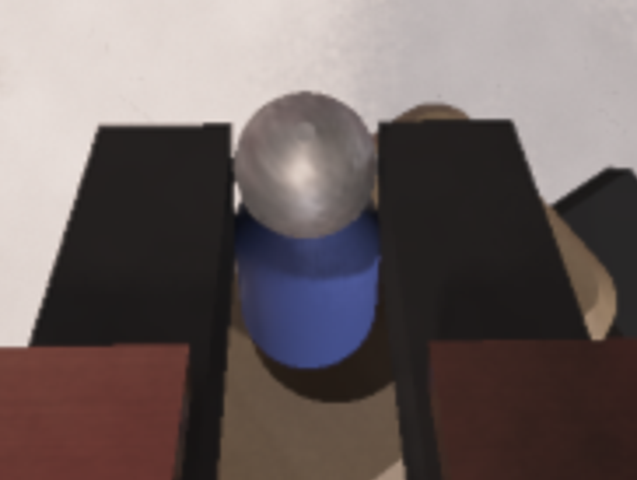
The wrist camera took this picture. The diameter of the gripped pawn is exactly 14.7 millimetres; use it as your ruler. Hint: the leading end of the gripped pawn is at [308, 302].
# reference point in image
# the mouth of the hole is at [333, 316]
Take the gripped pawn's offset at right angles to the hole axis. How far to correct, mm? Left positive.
-2.9 mm
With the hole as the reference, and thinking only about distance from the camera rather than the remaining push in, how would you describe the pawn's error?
Further from the camera than the target
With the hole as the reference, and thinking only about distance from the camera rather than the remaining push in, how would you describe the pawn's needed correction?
Closer to the camera
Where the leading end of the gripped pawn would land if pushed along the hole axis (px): [307, 308]
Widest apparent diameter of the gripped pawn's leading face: 124 px
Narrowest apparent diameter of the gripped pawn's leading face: 121 px
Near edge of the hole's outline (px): [328, 403]
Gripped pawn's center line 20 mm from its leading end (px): [306, 228]
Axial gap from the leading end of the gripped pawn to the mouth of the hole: 1.9 mm
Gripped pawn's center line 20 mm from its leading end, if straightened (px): [312, 229]
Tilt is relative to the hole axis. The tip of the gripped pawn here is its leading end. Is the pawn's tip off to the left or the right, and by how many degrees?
The right, 2°
